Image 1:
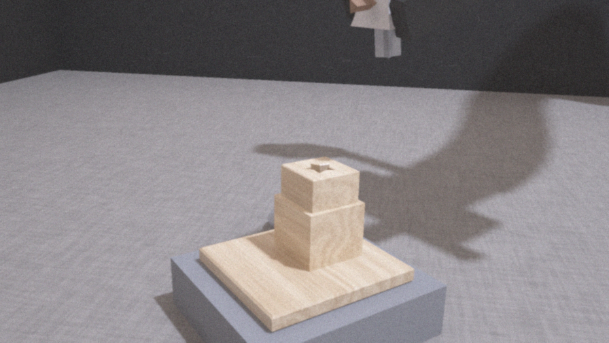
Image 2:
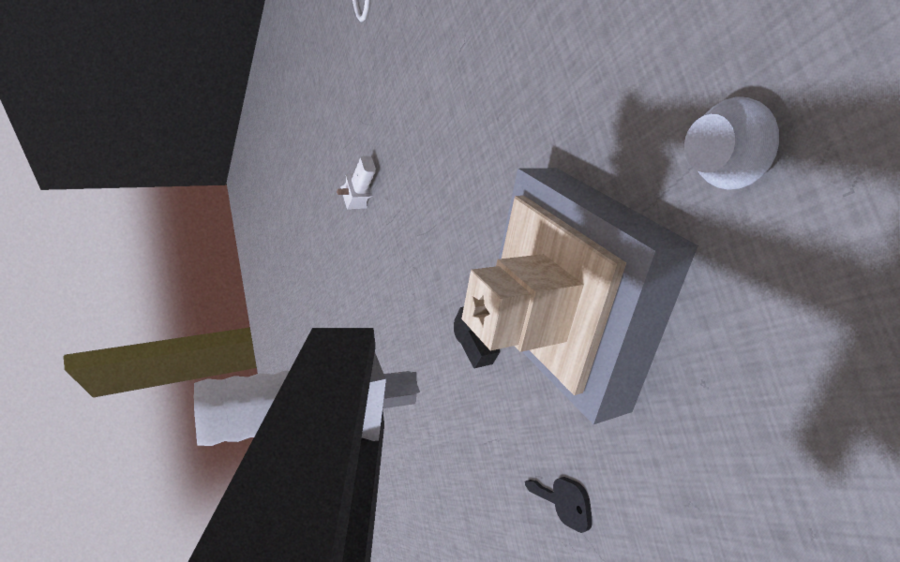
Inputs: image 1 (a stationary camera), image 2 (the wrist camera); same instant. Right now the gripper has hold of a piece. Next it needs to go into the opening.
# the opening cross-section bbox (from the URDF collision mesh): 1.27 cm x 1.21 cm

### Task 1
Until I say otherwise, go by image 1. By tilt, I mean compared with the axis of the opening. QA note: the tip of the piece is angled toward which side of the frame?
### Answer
Right
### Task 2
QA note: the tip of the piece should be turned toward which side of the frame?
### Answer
Left
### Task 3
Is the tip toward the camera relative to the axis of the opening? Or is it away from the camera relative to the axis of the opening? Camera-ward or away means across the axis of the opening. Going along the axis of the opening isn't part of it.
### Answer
away
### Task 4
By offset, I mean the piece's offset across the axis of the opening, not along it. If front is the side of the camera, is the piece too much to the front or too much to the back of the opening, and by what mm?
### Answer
Too much to the back, 20.0 mm.
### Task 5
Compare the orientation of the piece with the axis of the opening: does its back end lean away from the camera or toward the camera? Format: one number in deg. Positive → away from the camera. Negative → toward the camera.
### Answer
-5
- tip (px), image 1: [387, 55]
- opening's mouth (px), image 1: [319, 167]
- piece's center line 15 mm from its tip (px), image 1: [386, 17]
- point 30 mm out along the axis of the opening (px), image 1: [322, 92]
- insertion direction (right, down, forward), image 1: [-0.02, 0.95, 0.32]
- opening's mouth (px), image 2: [479, 309]
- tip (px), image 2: [414, 385]
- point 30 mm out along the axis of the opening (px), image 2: [407, 321]
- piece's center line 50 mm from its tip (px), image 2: [233, 409]
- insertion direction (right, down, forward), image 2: [0.86, -0.11, 0.49]
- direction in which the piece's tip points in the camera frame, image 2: [0.92, -0.04, 0.39]
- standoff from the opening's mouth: 42.2 mm
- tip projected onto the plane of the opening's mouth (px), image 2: [528, 359]
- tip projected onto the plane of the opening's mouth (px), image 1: [381, 155]
